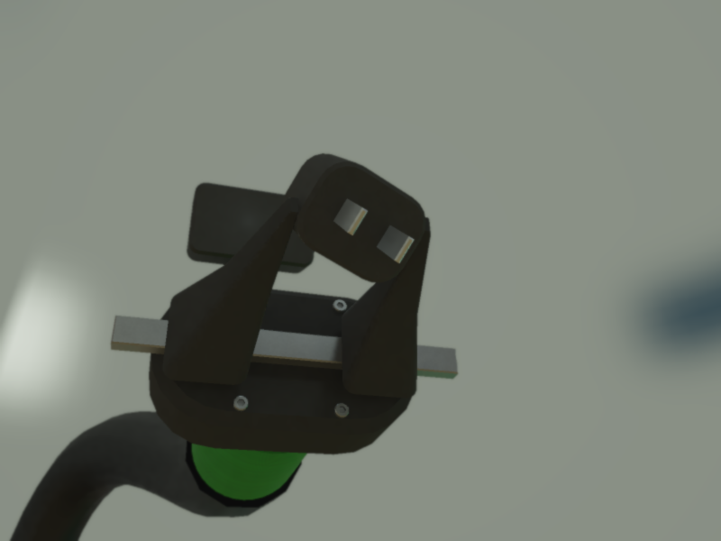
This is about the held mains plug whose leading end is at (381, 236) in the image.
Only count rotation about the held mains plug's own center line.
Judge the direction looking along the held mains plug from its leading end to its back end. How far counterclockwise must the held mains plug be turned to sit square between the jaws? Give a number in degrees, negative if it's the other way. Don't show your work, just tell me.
22
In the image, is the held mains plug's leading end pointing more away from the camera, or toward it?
toward
